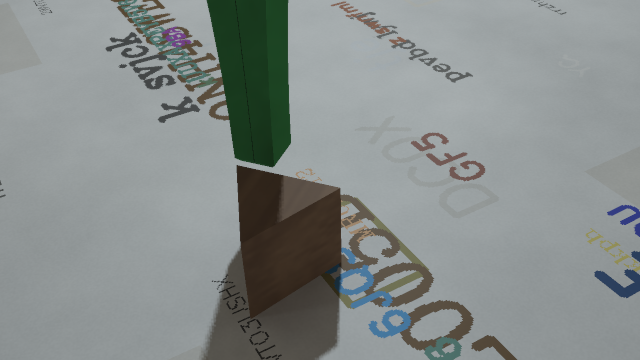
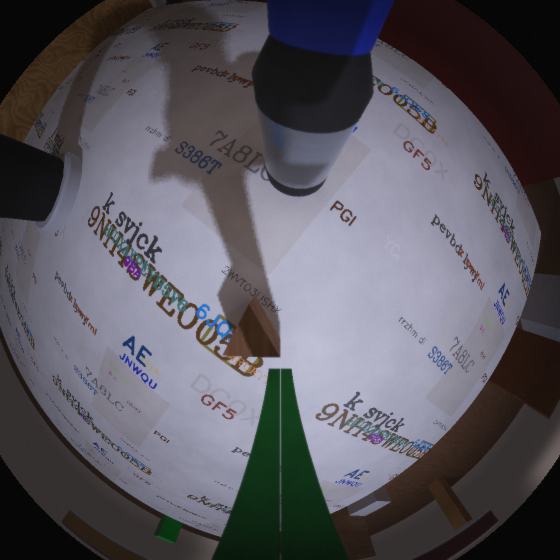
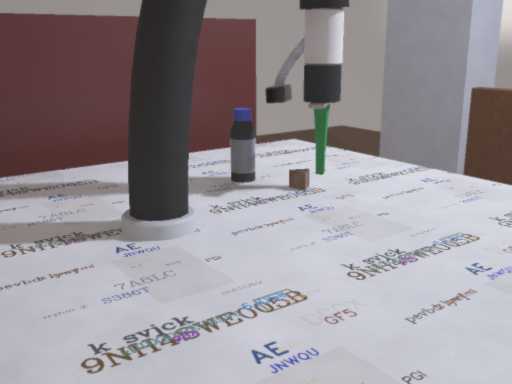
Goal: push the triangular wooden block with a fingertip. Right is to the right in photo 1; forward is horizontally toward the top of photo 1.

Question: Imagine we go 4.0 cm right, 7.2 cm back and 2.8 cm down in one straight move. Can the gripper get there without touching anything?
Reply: No
